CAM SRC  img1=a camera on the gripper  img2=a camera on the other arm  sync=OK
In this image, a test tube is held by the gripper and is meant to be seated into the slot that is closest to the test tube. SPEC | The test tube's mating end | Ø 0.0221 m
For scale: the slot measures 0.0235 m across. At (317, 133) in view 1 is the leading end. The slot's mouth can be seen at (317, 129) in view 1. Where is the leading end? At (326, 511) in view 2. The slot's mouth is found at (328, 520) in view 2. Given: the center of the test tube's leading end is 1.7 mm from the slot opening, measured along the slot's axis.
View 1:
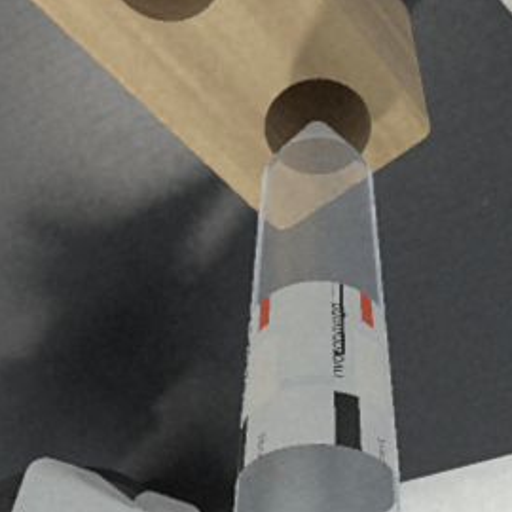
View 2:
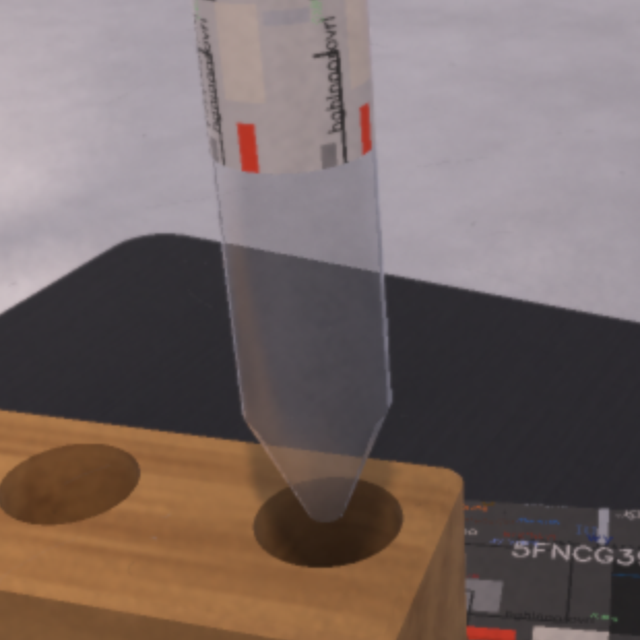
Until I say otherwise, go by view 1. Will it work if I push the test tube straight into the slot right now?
Yes. It's lined up and straight, so slide it straight in.
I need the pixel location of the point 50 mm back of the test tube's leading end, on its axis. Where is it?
(317, 289)
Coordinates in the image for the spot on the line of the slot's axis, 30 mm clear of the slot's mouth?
(317, 213)
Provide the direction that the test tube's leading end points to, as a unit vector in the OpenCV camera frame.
[0.03, -0.75, 0.67]
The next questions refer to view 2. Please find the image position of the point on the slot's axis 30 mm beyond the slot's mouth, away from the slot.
(313, 352)
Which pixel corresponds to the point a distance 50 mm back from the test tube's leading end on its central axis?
(299, 213)
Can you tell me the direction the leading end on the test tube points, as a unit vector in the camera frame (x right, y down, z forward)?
[0.05, 0.88, 0.48]
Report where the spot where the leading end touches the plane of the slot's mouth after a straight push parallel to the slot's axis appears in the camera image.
(327, 520)
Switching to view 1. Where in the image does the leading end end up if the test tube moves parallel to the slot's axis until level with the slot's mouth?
(317, 128)
